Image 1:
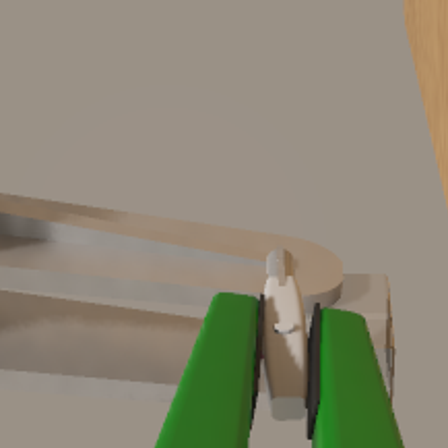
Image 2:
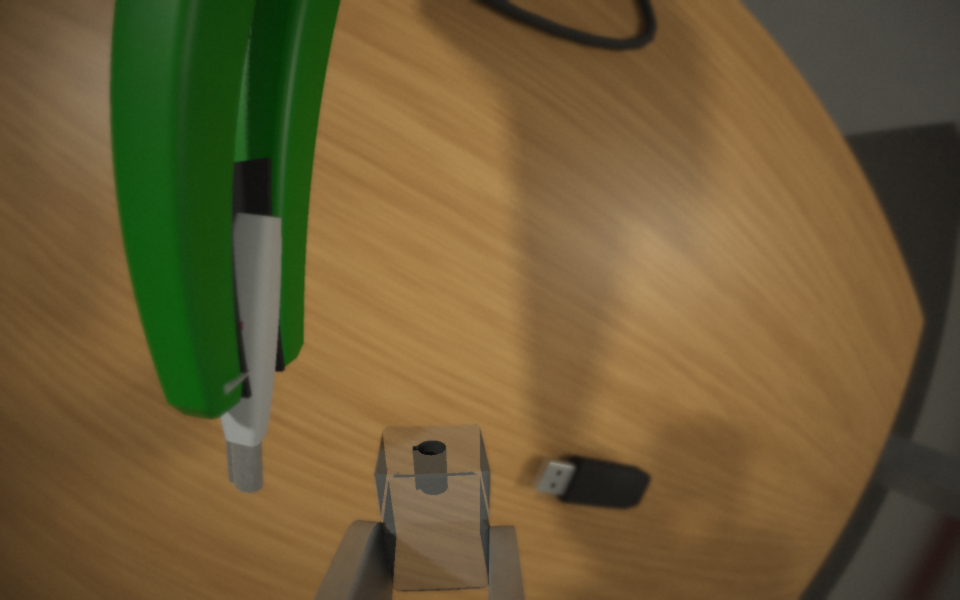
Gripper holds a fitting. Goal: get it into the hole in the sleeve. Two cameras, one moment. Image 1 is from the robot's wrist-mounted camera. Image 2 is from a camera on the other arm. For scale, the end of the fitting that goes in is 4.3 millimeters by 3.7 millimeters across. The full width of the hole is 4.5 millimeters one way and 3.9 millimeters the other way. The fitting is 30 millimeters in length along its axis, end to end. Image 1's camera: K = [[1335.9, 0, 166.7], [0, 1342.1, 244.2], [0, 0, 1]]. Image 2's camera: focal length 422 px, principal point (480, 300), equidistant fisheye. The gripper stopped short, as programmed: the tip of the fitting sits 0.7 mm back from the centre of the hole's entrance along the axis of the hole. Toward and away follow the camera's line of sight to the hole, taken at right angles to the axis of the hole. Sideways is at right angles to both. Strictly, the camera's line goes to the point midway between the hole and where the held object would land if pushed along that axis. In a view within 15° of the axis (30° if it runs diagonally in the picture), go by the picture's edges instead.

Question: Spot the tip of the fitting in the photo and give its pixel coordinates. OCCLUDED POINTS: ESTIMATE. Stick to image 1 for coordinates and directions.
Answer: (280, 258)

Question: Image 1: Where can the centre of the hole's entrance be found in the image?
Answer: (349, 386)

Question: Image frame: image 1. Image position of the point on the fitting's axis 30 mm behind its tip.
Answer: (288, 406)

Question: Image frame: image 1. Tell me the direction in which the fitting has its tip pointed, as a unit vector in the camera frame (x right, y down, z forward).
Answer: [0.03, -0.61, 0.79]

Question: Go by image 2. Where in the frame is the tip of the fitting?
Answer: (248, 484)

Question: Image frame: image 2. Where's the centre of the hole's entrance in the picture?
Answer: (431, 447)

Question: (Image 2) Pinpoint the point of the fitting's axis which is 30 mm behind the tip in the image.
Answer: (257, 220)

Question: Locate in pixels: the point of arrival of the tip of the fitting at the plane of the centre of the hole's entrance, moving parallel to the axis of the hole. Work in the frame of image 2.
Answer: (250, 489)

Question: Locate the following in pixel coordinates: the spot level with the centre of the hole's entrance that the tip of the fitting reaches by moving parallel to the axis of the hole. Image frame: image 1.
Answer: (280, 256)

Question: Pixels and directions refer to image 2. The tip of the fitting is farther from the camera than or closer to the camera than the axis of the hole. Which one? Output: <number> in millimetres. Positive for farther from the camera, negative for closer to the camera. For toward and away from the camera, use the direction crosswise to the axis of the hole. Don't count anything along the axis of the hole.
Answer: -4

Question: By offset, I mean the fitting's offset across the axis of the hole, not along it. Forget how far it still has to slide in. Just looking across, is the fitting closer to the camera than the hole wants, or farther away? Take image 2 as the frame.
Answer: closer

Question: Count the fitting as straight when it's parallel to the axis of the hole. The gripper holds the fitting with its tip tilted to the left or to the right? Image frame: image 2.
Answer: The tip is tilted to the left.

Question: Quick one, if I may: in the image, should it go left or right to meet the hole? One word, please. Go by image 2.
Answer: right

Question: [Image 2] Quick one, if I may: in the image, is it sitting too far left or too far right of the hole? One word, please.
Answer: left

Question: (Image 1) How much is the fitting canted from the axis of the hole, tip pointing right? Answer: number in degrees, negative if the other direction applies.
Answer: -3

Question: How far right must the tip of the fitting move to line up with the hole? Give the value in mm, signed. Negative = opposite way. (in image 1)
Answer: +10

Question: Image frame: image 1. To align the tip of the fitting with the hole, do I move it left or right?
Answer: Right

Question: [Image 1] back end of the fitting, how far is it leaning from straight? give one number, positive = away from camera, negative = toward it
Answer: +10°
